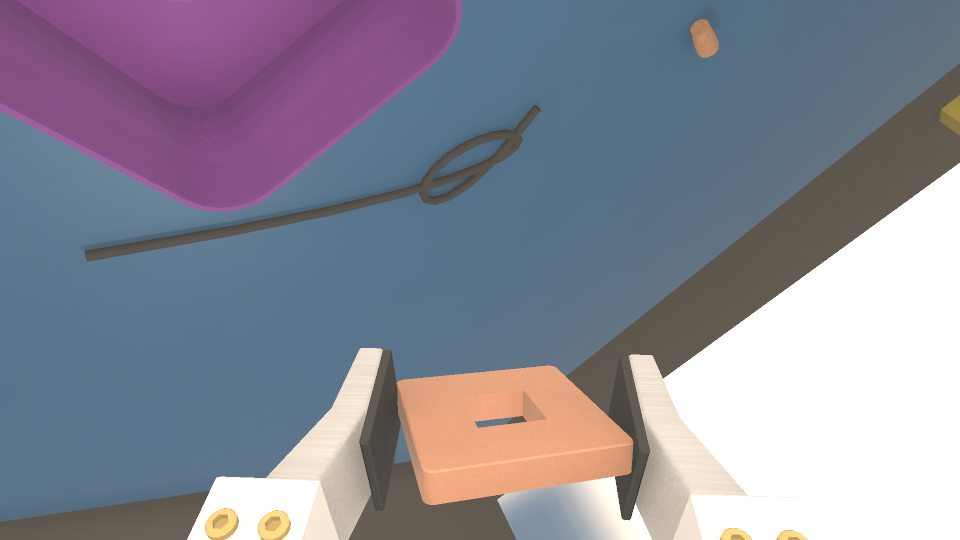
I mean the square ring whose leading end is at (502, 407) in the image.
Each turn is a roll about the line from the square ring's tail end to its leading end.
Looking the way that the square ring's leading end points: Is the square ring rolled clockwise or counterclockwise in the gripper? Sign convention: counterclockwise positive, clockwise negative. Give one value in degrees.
-18
